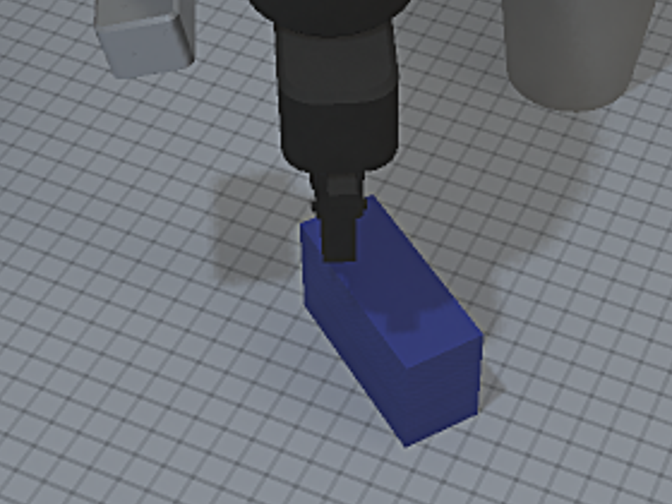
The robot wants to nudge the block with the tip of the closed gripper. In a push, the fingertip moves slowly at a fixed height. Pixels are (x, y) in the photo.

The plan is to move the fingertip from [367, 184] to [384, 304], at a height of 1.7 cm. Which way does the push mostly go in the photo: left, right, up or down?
down

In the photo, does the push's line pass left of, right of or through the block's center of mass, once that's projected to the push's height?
Through it

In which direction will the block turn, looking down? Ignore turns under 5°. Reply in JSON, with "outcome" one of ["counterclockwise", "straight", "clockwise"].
{"outcome": "straight"}
